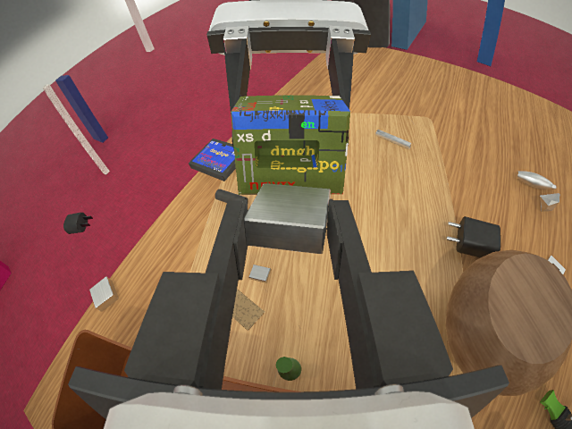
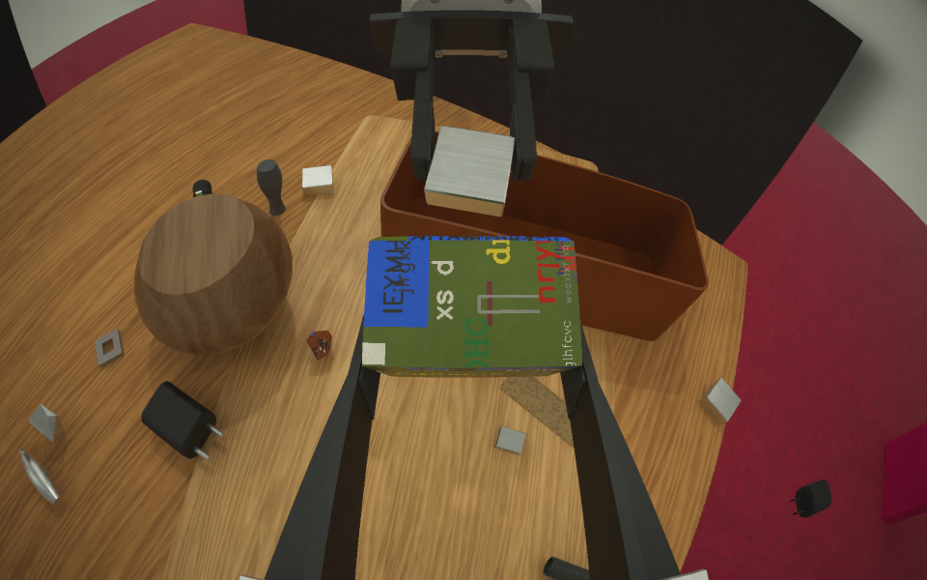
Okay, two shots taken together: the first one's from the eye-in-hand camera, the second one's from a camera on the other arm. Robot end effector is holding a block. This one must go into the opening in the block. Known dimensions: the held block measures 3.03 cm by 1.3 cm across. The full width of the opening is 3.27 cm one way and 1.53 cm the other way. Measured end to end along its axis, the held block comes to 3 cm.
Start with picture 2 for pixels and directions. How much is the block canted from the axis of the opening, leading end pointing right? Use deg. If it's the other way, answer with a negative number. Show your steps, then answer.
Leading end at (464, 204)
30 mm back along its center line: (477, 139)
If it were straight, that would be at (463, 140)
The difference has a component of 13.8 px right
At about 2.45 px/mm, that's 13.8 / 2.45 = 5.6 mm
Its rear end leans asin(5.6 / 30) = 11° that way, so its leading end points left
Answer: -11
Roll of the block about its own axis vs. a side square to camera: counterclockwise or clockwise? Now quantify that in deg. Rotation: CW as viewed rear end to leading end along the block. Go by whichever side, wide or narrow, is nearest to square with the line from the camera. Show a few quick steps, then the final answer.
Across its leading end, its midline runs from (426, 198) to (501, 211)
Square to the camera, that would run from (426, 196) to (501, 212)
So it's rolled about 5° clockwise
Answer: 5° clockwise
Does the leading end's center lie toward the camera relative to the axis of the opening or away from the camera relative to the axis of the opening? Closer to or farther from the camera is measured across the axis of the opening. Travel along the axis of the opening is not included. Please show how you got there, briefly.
Picture 2: leading end at (464, 204), opening at (476, 259)
Picture 1: leading end at (296, 198), opening at (286, 154)
Let g be the gap along the axis, d the offset away from picture 2's camera, and s the offset to the right in picture 2
s ≈ -4.3 mm
In picture 2 it looks 21.1 mm out along the axis: 0.94 g - 0.33 d - 0.01 s = 21.1
In picture 1 it looks 19.8 mm out along the axis: 0.4 g + 0.92 d - 0.01 s = 19.8
Solving: g = 26.0 mm, d = 10.2 mm
Answer: away
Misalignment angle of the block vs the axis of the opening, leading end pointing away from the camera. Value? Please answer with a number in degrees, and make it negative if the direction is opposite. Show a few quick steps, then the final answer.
Leading end at (464, 204)
30 mm back along its center line: (477, 139)
If it were straight, that would be at (463, 140)
The difference has a component of 1.6 px toward the camera
At about 1.4 px/mm, that's 1.6 / 1.4 = 1.1 mm
Its rear end leans asin(1.1 / 30) = 2° that way, so its leading end points away from the camera
Answer: 2
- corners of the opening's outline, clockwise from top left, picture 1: (254, 140), (319, 140), (318, 167), (255, 168)
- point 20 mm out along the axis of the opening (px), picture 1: (286, 171)
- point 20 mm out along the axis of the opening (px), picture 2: (475, 206)
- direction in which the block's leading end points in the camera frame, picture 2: [-0.19, 0.96, -0.22]
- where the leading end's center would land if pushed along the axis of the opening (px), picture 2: (464, 269)
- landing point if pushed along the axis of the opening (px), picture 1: (294, 172)
